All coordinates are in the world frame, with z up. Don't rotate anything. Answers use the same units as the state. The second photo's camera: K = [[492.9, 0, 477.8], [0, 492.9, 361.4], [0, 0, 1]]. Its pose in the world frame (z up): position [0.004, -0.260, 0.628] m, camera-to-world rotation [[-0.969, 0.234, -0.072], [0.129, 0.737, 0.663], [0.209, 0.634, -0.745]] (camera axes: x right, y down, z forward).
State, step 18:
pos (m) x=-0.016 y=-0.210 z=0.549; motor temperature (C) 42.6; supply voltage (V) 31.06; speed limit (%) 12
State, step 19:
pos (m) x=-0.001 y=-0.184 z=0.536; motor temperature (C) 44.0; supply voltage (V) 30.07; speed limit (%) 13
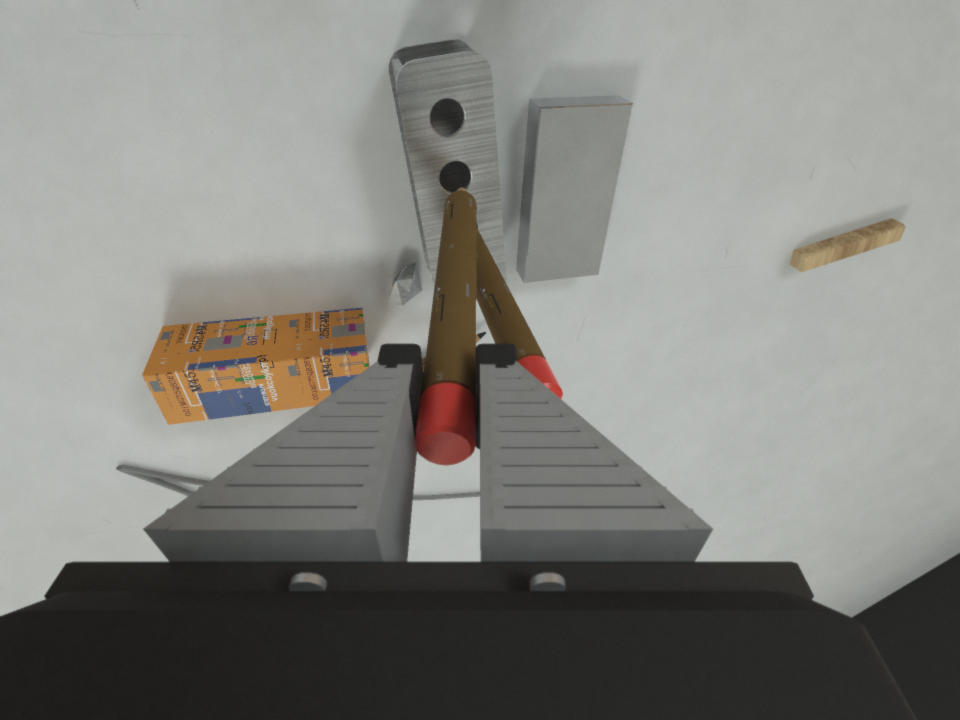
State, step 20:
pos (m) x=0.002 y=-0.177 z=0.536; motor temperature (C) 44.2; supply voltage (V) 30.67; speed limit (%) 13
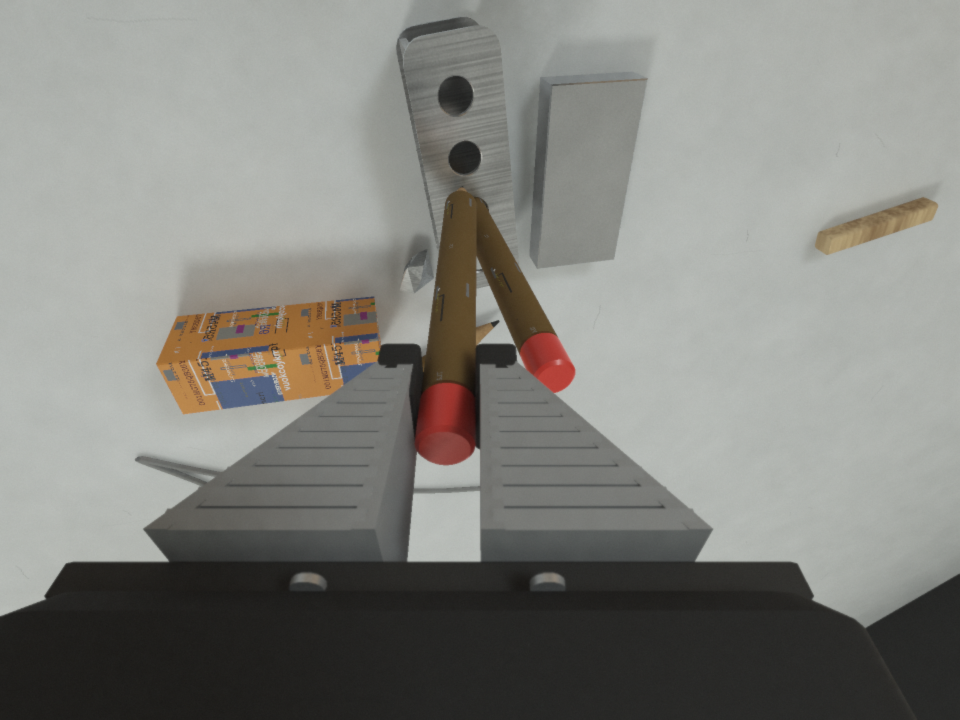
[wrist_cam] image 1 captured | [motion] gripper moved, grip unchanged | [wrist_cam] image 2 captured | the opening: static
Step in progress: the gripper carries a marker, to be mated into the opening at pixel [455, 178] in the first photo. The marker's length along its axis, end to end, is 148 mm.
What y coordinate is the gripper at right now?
-0.177 m
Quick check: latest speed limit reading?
13%
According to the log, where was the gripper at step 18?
x=-0.016 y=-0.210 z=0.549
